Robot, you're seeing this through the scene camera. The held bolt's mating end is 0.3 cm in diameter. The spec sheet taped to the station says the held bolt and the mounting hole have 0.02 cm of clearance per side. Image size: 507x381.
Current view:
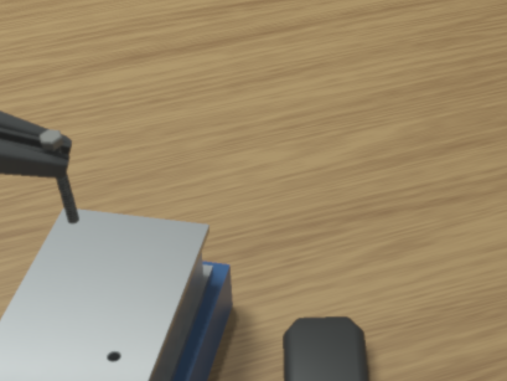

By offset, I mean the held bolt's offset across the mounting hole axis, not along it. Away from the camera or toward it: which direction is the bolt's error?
Away from the camera.
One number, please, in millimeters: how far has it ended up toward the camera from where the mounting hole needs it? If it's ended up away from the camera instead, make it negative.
-5 mm
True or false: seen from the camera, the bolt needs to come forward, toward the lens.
True
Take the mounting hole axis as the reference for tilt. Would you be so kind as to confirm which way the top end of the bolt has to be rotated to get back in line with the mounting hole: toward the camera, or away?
Away
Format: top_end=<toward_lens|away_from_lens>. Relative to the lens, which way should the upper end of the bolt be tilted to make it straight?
top_end=away_from_lens
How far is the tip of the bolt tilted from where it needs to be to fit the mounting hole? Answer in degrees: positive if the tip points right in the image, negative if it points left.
+3°
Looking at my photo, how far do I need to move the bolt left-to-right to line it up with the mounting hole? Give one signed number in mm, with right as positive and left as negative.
+4 mm
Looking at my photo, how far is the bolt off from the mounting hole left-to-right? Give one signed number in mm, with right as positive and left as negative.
-4 mm
